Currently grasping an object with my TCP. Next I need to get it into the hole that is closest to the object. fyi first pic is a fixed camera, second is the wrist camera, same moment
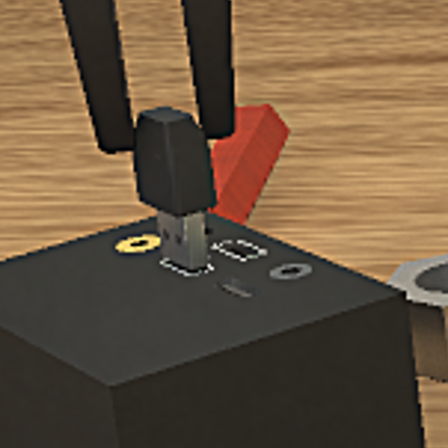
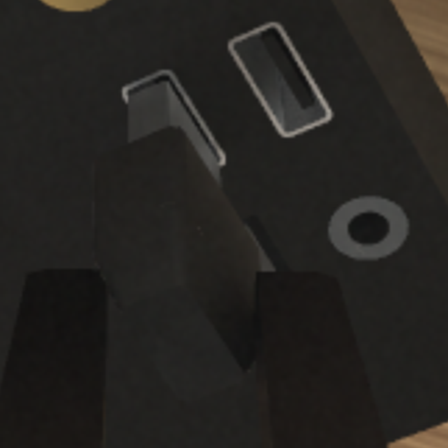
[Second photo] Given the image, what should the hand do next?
It's lined up and straight, so guide it straight in.
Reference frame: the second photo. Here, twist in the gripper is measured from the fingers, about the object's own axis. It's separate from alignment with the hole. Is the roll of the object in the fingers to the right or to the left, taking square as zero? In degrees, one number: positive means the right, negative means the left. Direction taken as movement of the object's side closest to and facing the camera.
-28
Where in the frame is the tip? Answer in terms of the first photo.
(186, 261)
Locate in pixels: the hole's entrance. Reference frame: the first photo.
(186, 265)
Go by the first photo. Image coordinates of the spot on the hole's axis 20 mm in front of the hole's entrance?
(172, 169)
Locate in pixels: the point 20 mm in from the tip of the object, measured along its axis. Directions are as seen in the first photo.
(172, 165)
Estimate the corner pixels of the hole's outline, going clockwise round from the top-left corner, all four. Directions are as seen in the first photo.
(162, 262), (183, 255), (212, 268), (190, 275)
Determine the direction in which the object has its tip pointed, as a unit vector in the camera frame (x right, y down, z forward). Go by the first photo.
[0.12, 0.96, 0.27]
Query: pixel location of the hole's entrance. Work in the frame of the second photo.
(174, 126)
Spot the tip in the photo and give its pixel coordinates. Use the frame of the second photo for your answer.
(174, 130)
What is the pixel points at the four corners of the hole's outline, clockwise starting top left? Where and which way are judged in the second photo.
(124, 90), (167, 72), (222, 160), (181, 178)
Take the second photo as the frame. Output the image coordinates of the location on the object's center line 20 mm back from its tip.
(179, 262)
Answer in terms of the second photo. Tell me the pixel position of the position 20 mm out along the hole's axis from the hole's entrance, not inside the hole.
(178, 256)
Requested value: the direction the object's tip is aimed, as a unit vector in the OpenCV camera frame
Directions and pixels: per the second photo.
[0.02, -0.47, 0.88]
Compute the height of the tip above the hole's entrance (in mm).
0.8
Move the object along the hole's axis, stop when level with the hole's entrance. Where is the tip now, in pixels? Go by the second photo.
(173, 125)
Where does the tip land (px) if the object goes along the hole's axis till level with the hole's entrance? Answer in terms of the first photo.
(186, 265)
